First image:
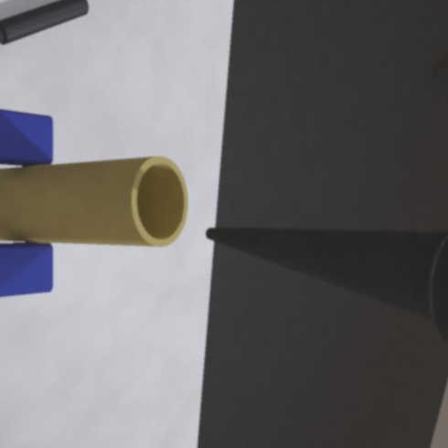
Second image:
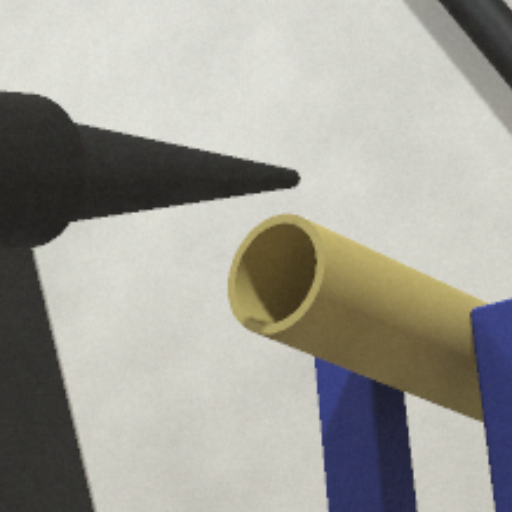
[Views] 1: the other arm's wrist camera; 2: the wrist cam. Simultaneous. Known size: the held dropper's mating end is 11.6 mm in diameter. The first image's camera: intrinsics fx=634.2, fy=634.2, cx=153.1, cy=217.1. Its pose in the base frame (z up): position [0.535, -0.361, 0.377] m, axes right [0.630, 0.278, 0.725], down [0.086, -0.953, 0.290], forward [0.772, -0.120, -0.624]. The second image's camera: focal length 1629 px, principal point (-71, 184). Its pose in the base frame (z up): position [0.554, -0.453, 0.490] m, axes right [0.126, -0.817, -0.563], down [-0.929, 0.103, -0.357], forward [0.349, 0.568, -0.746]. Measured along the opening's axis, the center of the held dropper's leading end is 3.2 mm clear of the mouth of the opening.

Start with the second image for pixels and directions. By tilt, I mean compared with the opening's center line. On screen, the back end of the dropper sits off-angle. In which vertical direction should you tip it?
Up

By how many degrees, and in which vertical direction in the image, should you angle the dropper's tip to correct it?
13° down

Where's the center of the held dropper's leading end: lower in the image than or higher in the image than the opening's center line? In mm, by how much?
Higher, 12 mm

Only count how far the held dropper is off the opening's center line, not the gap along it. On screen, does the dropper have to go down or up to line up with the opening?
Down

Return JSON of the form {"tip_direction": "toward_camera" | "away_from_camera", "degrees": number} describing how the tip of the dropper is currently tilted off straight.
{"tip_direction": "away_from_camera", "degrees": 16}

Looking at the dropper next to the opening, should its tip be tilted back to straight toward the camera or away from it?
Its tip should be tilted back toward the camera.
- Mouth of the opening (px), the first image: (161, 201)
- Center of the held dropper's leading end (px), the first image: (210, 233)
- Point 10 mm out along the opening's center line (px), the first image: (210, 200)
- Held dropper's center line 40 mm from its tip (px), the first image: (397, 267)
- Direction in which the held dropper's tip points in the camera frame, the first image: [-0.52, -0.09, 0.85]
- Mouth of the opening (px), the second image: (274, 273)
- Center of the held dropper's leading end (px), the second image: (292, 178)
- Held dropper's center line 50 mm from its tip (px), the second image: (29, 171)
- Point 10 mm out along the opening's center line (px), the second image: (220, 250)
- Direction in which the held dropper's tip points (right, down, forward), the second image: [0.70, 0.01, 0.72]
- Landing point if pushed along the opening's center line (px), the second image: (308, 186)
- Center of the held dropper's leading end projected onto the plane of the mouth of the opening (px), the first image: (196, 233)
